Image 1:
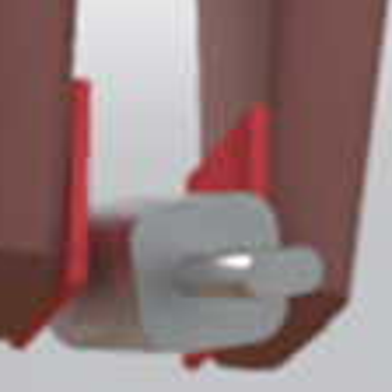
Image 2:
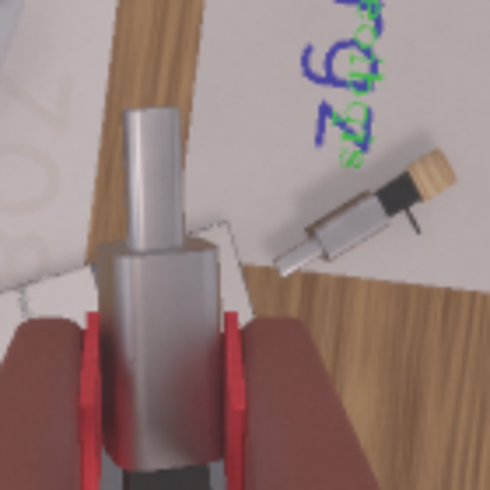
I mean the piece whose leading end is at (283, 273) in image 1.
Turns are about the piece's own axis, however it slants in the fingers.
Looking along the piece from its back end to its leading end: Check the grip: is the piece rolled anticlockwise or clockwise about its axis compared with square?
clockwise

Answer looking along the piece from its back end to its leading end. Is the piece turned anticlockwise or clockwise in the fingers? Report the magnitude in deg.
clockwise, 15°
